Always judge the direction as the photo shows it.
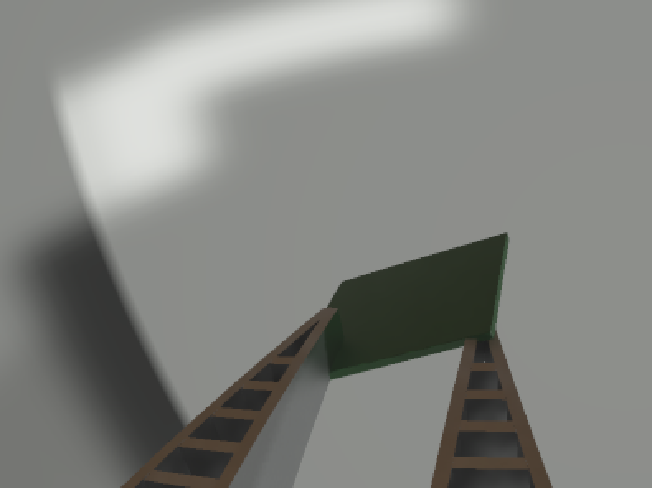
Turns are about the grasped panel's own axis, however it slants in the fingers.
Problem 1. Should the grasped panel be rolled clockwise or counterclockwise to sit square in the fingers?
clockwise
